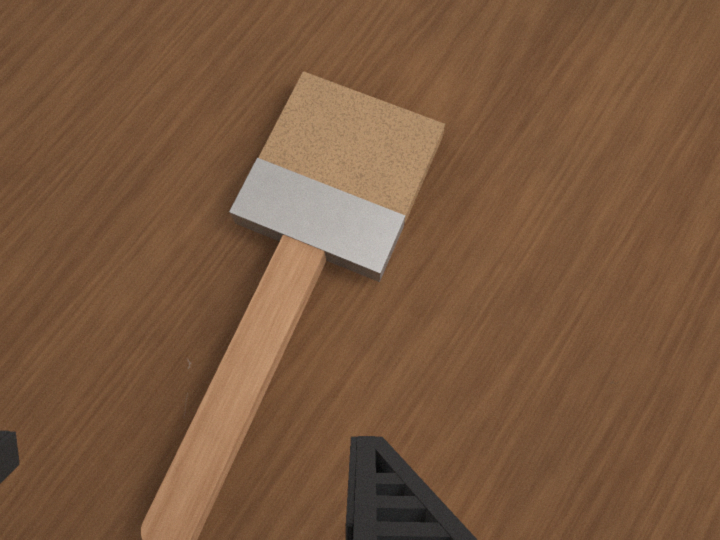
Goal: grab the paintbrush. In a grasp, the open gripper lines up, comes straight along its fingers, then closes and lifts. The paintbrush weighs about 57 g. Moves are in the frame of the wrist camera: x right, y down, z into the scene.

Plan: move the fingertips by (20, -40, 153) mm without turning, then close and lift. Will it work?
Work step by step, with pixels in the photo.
Open fingertips: (263, 245) and (404, 247)
Their height above the table: 6 mm
Way in: clear.
The fingers overlap it by 10 mm from their tips.
Width at the pads: 48 mm
Once gripped, the pads press on it about 25° from head-on.
Weight: about 57 g
Center of mass: (306, 244)
The pads can hold that.
Answer: Yes.
